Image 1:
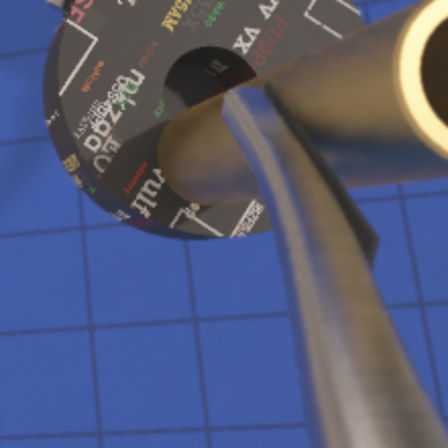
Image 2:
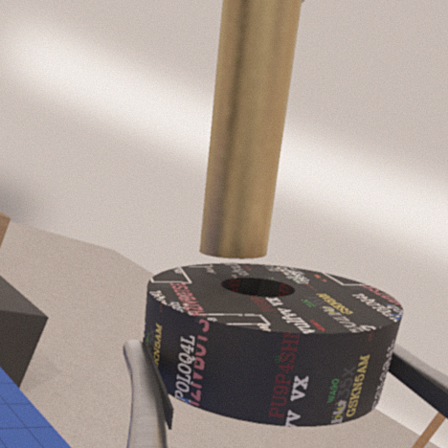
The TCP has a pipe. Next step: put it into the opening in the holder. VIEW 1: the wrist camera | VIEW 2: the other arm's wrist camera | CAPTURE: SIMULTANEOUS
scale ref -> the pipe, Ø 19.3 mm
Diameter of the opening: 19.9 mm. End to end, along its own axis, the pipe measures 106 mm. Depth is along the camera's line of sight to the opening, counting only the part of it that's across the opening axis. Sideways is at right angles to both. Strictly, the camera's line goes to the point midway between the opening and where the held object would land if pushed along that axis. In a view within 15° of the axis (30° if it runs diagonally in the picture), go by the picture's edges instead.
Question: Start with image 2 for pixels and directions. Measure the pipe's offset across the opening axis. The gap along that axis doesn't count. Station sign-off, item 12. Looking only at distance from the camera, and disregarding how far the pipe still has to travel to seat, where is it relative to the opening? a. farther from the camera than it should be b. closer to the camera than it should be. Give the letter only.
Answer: a

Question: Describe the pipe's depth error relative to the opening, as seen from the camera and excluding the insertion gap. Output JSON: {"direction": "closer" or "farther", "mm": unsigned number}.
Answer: {"direction": "farther", "mm": 11}

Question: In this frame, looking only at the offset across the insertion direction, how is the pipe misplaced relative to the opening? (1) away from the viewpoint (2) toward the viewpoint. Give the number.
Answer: 1

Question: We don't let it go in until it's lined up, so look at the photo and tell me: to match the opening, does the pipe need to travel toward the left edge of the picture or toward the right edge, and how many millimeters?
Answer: Toward the right edge, 8 mm
